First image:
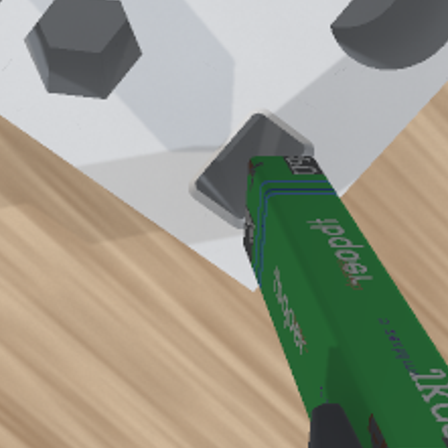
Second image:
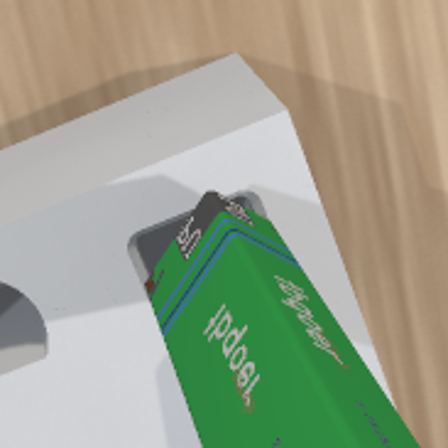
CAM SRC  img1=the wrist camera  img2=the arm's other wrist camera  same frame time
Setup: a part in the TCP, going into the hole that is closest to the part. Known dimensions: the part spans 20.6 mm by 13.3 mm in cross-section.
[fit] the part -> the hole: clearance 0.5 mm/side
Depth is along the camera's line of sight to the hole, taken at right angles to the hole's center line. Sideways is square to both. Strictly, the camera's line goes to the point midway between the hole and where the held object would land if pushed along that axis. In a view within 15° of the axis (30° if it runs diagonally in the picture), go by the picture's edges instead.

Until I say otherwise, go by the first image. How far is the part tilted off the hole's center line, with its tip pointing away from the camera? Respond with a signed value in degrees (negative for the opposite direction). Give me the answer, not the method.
0
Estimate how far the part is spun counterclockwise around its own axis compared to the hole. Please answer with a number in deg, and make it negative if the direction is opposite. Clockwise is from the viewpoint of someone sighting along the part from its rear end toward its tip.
37
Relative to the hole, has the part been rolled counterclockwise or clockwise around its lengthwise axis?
Counterclockwise
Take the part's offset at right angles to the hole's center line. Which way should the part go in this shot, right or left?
It should go left.
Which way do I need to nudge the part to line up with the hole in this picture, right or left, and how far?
Left, 2 mm
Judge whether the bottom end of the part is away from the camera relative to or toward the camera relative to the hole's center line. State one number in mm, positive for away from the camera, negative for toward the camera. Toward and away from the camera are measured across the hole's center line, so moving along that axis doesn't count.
4
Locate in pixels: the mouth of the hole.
(251, 169)
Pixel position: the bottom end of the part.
(278, 203)
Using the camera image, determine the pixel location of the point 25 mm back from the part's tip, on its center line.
(308, 263)
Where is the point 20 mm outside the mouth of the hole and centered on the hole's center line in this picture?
(270, 210)
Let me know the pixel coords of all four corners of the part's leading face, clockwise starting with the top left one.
(248, 155), (315, 155), (307, 248), (242, 248)
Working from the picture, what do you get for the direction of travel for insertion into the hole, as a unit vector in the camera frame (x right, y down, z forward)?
[-0.01, -0.32, 0.95]
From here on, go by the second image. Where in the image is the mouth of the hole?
(205, 253)
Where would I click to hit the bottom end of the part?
(208, 255)
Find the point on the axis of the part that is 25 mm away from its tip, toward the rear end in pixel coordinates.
(244, 327)
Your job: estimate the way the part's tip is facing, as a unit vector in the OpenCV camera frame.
[-0.01, -0.32, 0.95]
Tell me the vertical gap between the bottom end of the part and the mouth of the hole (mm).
10 mm
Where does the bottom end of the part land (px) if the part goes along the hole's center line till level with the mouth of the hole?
(195, 230)
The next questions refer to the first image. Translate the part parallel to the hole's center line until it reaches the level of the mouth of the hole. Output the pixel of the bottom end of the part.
(268, 182)
